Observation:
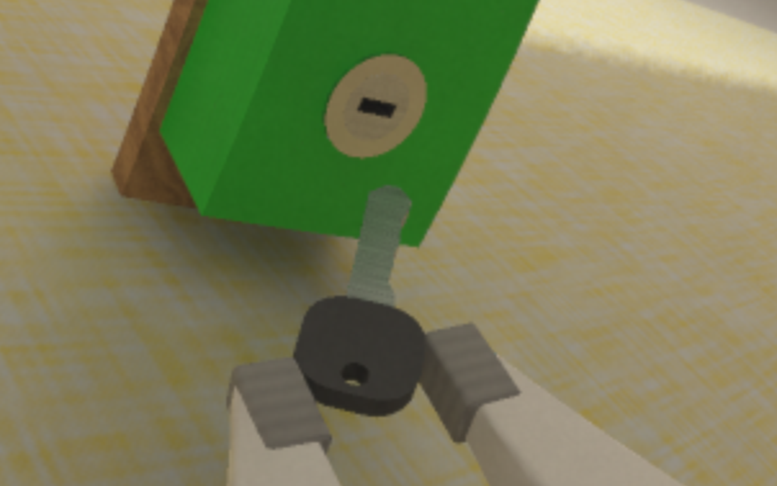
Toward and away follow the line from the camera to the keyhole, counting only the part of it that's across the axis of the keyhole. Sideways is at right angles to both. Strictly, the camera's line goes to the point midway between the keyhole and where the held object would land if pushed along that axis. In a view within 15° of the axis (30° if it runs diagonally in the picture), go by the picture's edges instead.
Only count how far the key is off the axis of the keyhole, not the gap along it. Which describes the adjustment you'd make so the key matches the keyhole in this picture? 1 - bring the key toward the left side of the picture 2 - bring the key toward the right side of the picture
2
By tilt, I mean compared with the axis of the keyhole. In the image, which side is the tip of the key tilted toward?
Right
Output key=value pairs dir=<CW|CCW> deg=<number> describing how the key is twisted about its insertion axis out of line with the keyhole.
dir=CCW deg=17
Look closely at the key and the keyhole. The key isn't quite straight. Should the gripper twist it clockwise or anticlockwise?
clockwise
